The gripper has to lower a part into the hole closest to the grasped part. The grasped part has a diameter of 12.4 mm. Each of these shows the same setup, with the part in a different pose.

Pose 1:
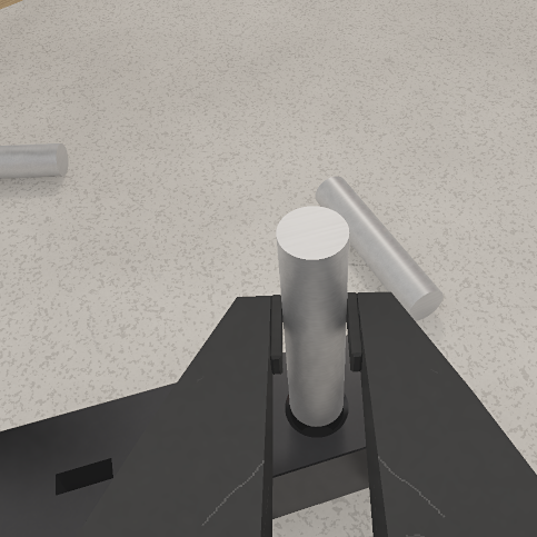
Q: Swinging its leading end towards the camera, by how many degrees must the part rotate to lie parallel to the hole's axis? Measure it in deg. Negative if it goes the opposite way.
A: 0

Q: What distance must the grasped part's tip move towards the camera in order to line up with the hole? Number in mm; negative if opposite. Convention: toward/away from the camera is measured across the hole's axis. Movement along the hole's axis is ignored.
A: 0

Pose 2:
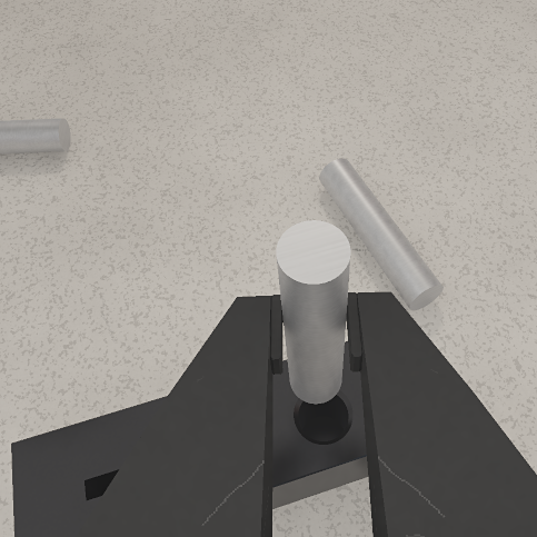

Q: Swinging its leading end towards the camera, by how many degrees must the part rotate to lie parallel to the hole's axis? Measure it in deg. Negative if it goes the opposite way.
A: 0

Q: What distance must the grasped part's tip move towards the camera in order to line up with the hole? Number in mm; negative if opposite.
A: 4

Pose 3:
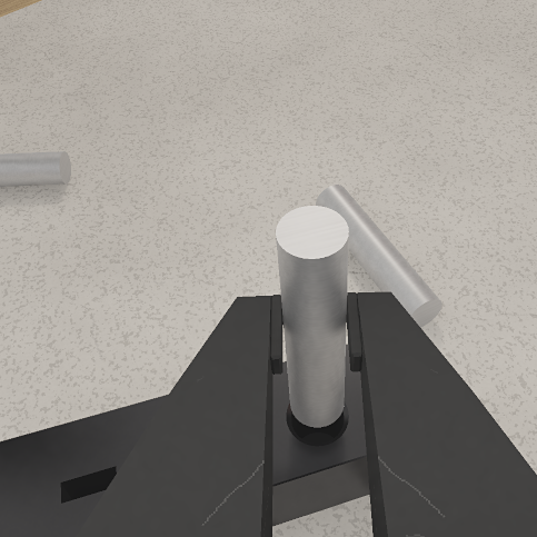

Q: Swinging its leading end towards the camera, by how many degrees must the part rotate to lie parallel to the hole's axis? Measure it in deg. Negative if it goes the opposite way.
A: 0

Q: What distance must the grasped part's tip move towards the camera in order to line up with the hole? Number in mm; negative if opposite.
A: 0

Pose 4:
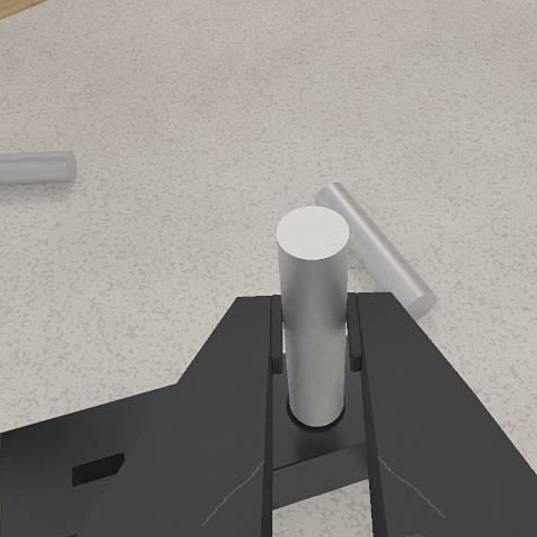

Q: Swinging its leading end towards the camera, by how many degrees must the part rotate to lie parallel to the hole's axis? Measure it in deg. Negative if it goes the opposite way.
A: 0

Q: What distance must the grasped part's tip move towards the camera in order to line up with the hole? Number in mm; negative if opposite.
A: -5

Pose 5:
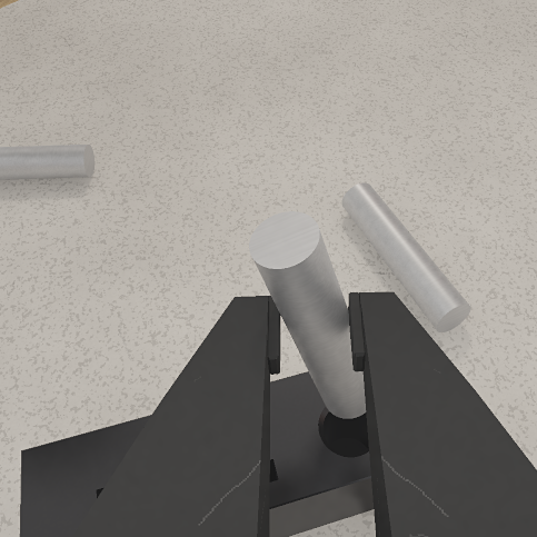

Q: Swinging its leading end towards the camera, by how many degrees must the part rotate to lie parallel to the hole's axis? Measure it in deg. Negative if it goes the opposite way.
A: 1

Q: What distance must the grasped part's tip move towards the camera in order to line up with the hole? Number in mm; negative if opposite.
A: 4
